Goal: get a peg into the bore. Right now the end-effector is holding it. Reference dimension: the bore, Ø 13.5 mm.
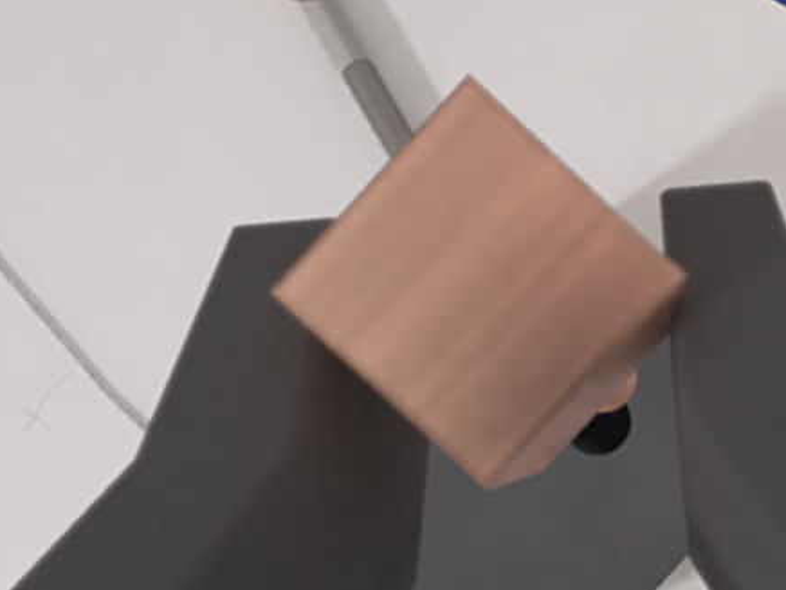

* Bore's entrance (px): [597, 421]
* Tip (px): [601, 376]
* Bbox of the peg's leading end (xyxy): [566, 341, 636, 411]
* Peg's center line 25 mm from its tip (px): [584, 363]

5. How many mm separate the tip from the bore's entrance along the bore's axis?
Hard to tell when looking along the axis: about 27 to 45 mm. A look from the side would settle it.
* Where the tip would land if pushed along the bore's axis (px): [618, 389]
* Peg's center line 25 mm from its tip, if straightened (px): [583, 363]

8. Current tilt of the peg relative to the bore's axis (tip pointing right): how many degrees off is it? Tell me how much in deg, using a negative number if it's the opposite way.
0

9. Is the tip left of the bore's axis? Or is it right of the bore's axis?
Right

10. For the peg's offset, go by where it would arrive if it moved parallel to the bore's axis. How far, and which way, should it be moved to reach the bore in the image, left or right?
4.2 mm left

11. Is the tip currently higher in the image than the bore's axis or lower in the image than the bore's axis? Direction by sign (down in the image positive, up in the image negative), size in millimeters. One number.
-6.3

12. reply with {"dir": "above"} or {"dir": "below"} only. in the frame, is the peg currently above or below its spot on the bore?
{"dir": "above"}
